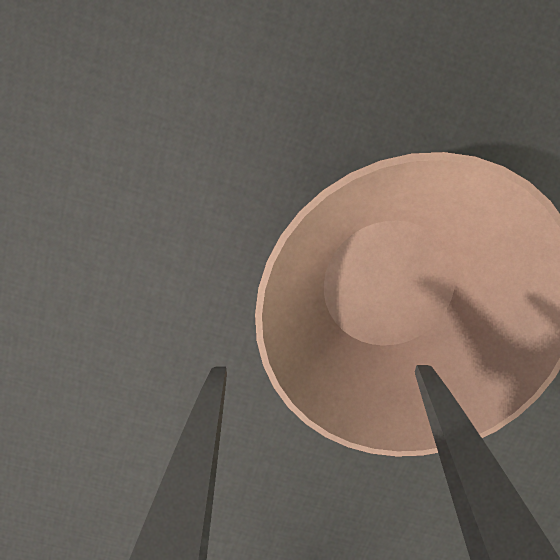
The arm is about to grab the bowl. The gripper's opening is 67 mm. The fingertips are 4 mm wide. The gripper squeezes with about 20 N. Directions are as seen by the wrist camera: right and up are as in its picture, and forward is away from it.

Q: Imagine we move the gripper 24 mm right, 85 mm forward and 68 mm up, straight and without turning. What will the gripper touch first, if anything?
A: The bowl

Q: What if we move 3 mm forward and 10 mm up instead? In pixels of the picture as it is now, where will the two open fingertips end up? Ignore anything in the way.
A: (227, 341) and (413, 339)

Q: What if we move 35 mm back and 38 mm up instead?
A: (210, 256) and (456, 253)

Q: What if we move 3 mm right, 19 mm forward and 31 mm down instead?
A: (241, 436) and (408, 435)

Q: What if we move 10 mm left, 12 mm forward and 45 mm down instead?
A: (203, 480) and (378, 478)

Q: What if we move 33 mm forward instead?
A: (236, 353) and (391, 352)

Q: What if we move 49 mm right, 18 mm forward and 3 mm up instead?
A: (354, 352) and (523, 350)

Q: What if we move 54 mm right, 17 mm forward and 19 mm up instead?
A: (368, 313) and (538, 312)
